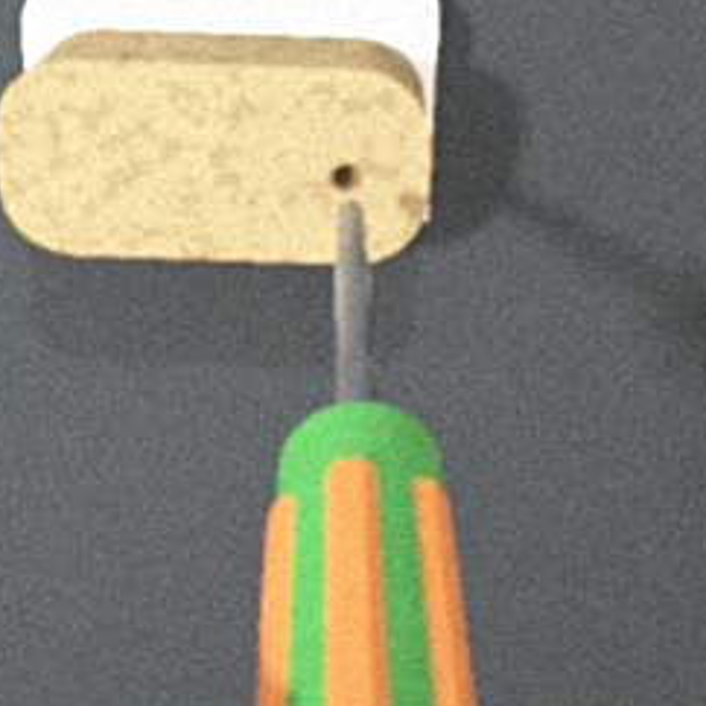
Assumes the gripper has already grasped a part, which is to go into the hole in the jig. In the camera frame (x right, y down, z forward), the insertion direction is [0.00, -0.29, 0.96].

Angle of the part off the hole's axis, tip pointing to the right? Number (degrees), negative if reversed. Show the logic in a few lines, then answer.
Tip at (350, 210)
50 mm back along its center line: (363, 549)
If it were straight, that would be at (332, 488)
The difference has a component of 34.9 px to the right
At about 15.35 px/mm, that's 34.9 / 15.35 = 2.3 mm
Its rear end leans asin(2.3 / 50) = 3° that way, so its tip points to the left
So: -3
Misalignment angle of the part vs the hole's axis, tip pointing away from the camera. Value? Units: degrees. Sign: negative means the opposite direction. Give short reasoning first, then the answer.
Tip at (350, 210)
50 mm back along its center line: (363, 549)
If it were straight, that would be at (332, 488)
The difference has a component of 61.2 px further from the camera
At about 13.3 px/mm, that's 61.2 / 13.3 = 4.6 mm
Its rear end leans asin(4.6 / 50) = 5° that way, so its tip points nearer to the camera
So: -5
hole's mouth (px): (346, 178)
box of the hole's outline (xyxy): [331, 162, 361, 193]
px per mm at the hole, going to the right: 9.2
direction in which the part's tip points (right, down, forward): [-0.04, -0.38, 0.92]
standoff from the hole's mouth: 9.9 mm
